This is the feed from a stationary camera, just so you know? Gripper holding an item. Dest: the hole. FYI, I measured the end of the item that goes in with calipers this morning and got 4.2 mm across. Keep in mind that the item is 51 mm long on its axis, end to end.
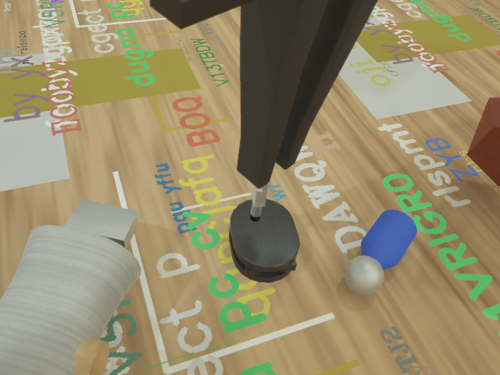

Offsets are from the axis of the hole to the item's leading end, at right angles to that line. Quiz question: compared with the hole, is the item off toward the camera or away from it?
Toward it
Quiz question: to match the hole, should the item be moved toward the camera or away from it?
Away from it
